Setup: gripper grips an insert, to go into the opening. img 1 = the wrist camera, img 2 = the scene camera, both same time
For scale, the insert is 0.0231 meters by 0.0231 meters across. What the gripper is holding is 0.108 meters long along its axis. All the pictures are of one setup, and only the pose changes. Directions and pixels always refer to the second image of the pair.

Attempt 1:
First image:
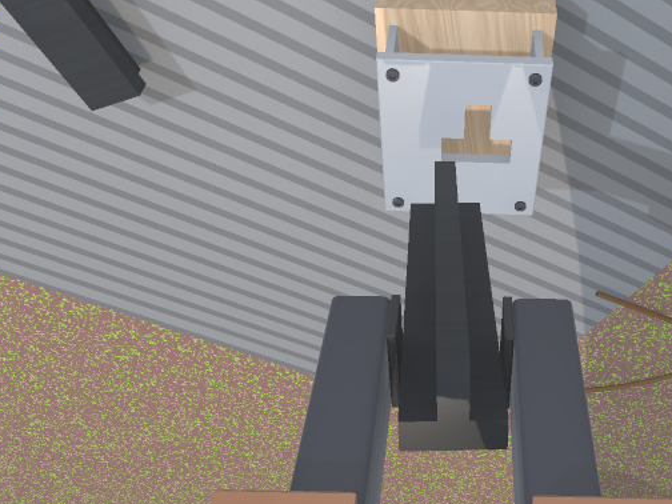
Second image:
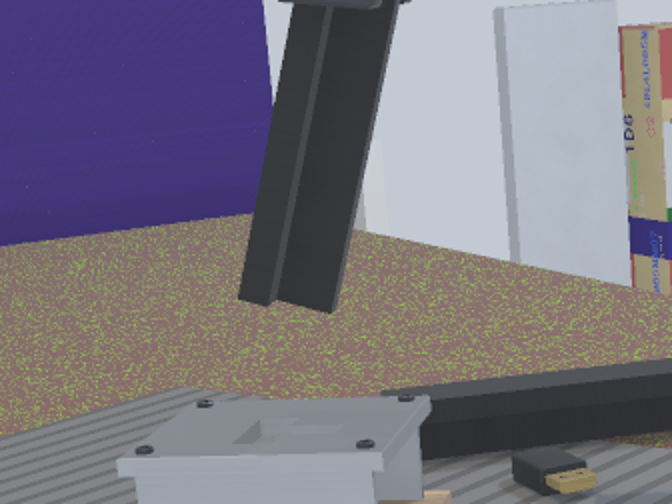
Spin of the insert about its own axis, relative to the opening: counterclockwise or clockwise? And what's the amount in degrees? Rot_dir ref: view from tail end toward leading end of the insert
1 deg counterclockwise
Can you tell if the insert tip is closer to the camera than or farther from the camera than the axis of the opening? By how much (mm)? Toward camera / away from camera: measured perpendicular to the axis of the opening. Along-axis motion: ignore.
10.1 mm farther
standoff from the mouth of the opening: 32.8 mm

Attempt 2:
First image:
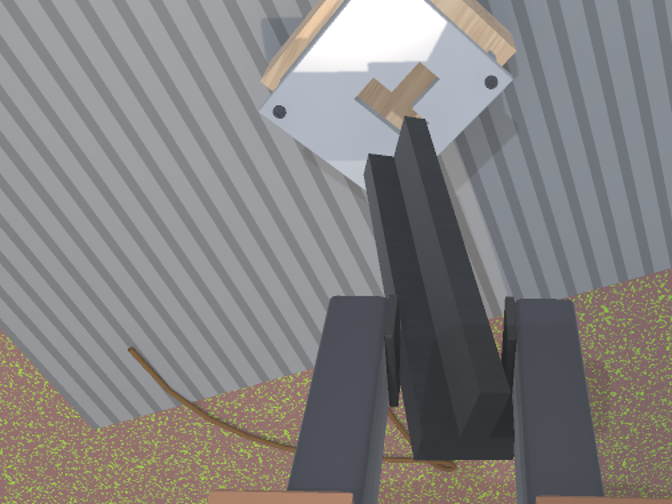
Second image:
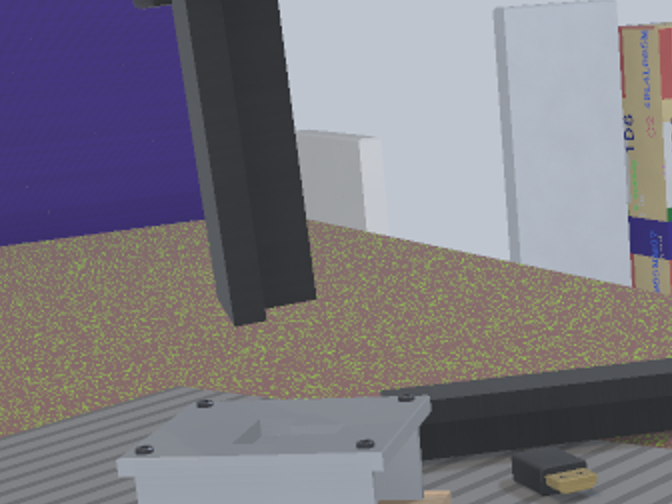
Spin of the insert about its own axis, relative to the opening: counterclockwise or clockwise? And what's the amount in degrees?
28 deg counterclockwise
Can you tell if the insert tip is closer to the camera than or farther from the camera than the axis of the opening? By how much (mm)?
1.9 mm closer
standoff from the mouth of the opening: 34.5 mm

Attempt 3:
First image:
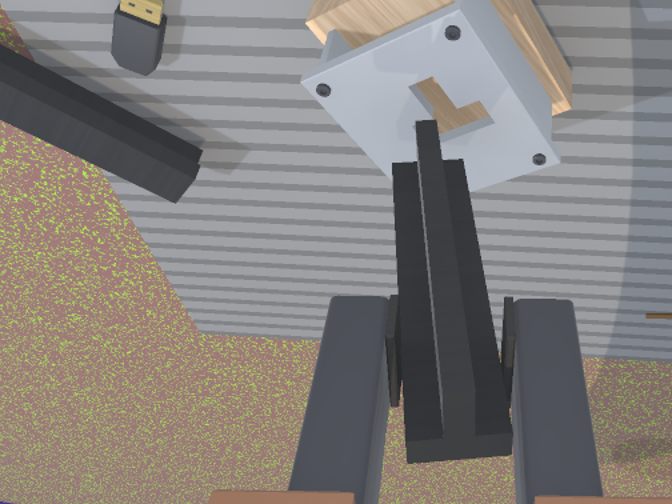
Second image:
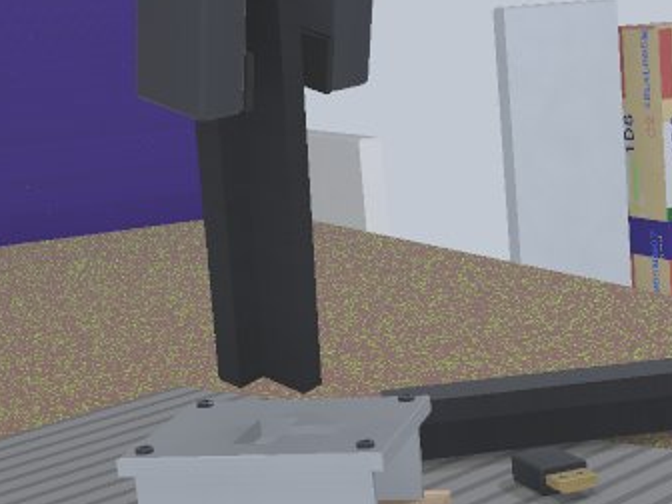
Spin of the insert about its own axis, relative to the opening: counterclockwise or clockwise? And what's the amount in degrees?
30 deg clockwise
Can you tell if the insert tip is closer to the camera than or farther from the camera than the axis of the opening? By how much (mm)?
6.8 mm farther
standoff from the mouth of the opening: 13.4 mm

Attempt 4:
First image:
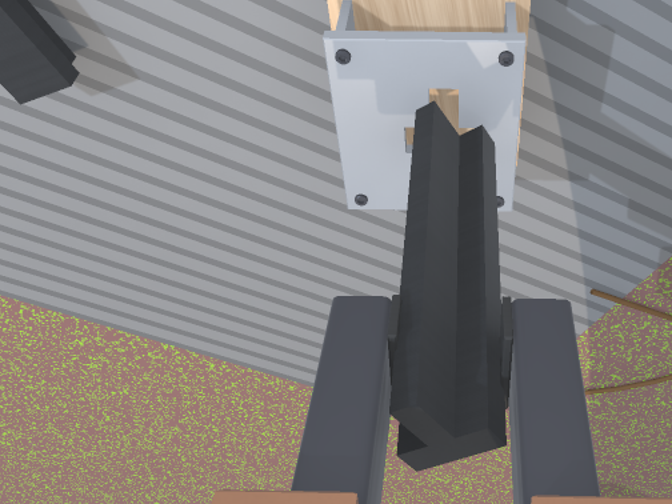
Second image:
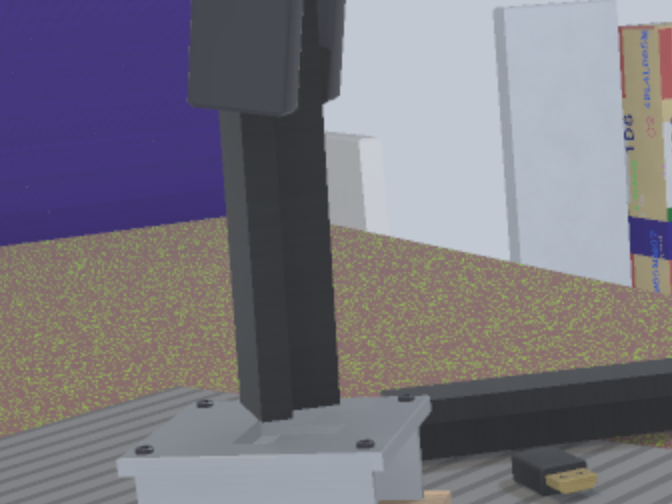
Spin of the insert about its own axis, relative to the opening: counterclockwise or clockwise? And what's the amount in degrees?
31 deg counterclockwise
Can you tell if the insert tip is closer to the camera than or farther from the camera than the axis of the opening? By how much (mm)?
0.8 mm closer
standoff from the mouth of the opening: 6.4 mm

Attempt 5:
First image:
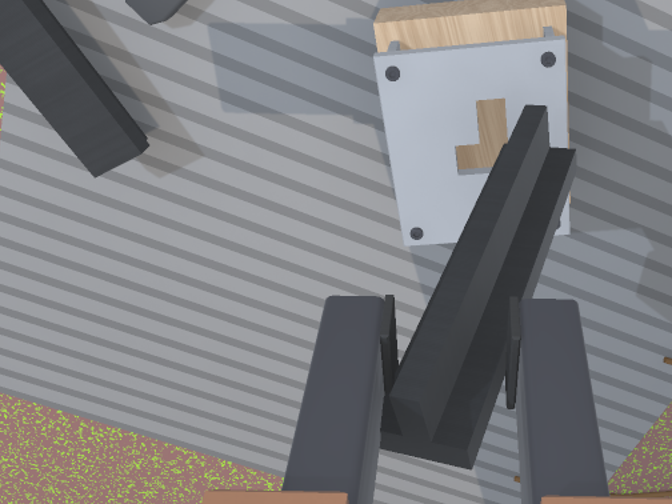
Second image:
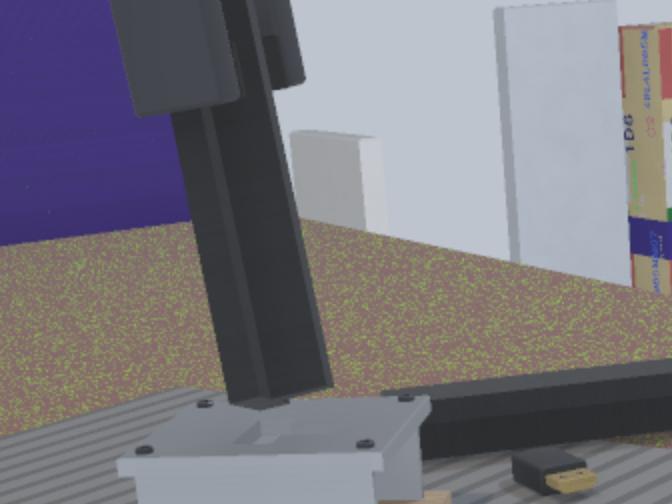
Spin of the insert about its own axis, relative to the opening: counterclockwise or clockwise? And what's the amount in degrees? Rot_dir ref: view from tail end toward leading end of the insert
0 deg
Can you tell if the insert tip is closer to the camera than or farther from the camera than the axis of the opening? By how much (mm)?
14.7 mm closer
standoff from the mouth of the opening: 12.4 mm
